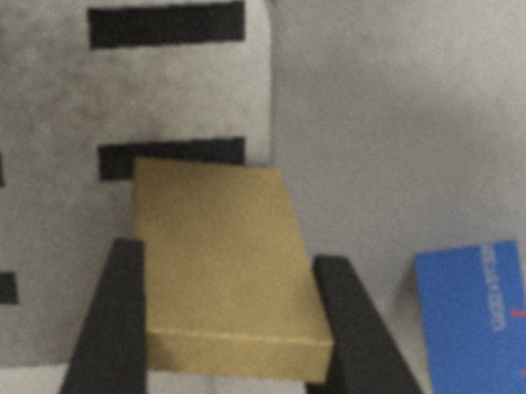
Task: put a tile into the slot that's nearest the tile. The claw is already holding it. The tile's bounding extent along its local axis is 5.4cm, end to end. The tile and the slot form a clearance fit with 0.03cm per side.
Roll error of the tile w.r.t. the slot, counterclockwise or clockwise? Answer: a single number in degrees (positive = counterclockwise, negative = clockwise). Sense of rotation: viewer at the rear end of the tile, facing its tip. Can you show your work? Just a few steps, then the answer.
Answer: Across its tip, its midline runs from [133, 174] to [276, 186]
Matched to the slot, that would run from [133, 184] to [277, 176]
So it's rolled about 9° clockwise
Final answer: -9
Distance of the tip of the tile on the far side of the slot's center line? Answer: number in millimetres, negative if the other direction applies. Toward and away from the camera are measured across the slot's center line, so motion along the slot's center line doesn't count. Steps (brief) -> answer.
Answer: Tip at [205, 180], slot at [171, 159]
Gap along the axis ≈ 2.7 mm
Pushed straight in, it lands at [204, 173]
Its miss has a component of 19.0 px farther from the camera
Scale that way ≈ 5.51 px/mm
Offset = 19.0 / 5.51 = 3.4 mm
Final answer: 3.4
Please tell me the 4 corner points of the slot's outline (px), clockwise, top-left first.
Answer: [96, 144], [245, 136], [245, 174], [99, 182]
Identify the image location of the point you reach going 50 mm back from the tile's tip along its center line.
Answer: [233, 341]
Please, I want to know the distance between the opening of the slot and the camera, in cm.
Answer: 19.8 cm
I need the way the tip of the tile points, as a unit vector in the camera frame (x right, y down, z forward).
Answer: [-0.03, -0.54, 0.84]
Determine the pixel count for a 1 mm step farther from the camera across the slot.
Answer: 5.6
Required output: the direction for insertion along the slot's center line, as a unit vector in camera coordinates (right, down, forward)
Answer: [-0.03, -0.54, 0.84]
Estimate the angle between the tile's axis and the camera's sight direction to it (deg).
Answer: 25°
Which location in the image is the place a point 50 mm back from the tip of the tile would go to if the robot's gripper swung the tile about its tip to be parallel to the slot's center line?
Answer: [233, 341]
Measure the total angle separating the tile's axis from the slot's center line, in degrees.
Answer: 0°
